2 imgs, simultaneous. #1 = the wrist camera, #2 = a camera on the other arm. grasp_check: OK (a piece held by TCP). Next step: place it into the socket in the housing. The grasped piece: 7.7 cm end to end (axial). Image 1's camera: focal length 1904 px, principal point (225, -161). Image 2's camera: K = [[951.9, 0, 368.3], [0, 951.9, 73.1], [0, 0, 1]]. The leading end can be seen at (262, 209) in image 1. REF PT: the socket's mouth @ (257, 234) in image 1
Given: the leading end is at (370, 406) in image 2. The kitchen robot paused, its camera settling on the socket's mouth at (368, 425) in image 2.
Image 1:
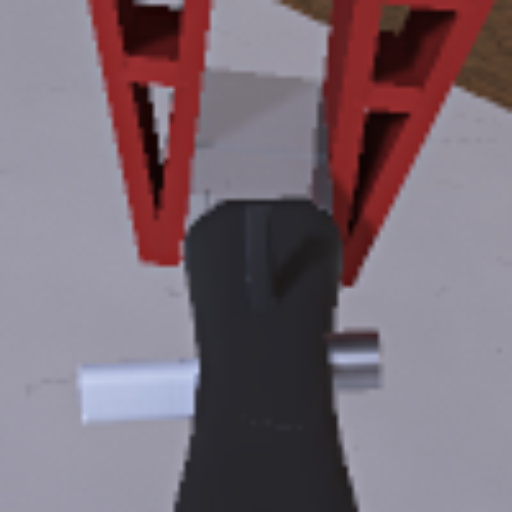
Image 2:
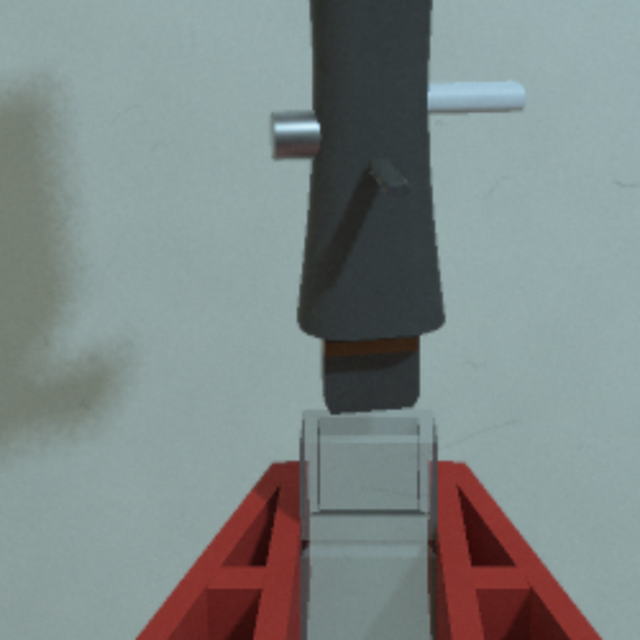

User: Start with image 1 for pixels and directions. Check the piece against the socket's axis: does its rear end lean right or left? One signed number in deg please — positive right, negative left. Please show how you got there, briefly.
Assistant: Leading end at (262, 209)
30 mm back along its center line: (265, 472)
If it were straight, that would be at (265, 472)
The difference has a component of 0.0 px left
At about 19.27 px/mm, that's 0.0 / 19.27 = 0.0 mm
Its rear end leans asin(0.0 / 30) = 0° that way
=> 0

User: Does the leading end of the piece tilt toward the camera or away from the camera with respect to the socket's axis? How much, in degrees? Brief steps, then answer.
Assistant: If it were straight, the piece would be seen about 27° from end-on
It's seen about 27° from end-on
Its rear end leans 27 - 27 = 0°
=> 0 degrees

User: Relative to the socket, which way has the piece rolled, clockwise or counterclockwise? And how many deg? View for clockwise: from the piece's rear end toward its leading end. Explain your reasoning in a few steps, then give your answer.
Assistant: Across its leading end, its midline runs from (220, 211) to (305, 207)
Matched to the socket, that would run from (220, 204) to (305, 214)
So it's rolled about 10° counterclockwise
=> counterclockwise, 10 degrees

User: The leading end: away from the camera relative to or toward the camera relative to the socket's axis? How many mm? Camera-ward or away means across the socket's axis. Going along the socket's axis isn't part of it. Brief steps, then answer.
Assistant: Image 1: leading end at (262, 209), socket at (257, 234)
Image 2: leading end at (370, 406), socket at (368, 425)
Let g be the gap along the axis, d the offset away from image 1's camera, and s the offset to the right in image 1
s ≈ 0.3 mm
In image 1 it looks -1.6 mm out along the axis: 0.46 g + 0.89 d = -1.6
In image 2 it looks 1.3 mm out along the axis: 0.88 g + 0.46 d - 0.06 s = 1.3
Solving: g = 3.3 mm, d = -3.5 mm
=> toward, 3.5 mm
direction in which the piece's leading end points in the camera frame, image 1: [0.01, -0.27, 0.96]
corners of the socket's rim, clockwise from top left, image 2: (319, 416), (418, 416), (420, 434), (317, 434)
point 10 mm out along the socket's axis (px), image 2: (368, 296)
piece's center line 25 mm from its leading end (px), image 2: (370, 51)
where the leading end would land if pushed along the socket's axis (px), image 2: (370, 450)
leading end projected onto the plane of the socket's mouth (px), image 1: (262, 187)

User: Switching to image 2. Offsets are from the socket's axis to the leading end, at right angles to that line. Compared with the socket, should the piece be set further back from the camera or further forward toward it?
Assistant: Further back

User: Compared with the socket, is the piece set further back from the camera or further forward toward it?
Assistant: Further forward
